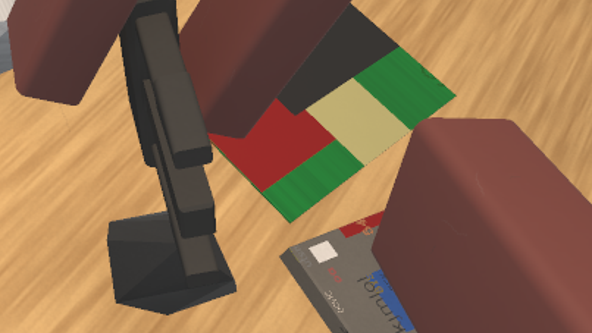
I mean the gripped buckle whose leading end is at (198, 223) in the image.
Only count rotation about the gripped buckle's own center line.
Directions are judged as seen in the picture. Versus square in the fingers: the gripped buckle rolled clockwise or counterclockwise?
Counterclockwise
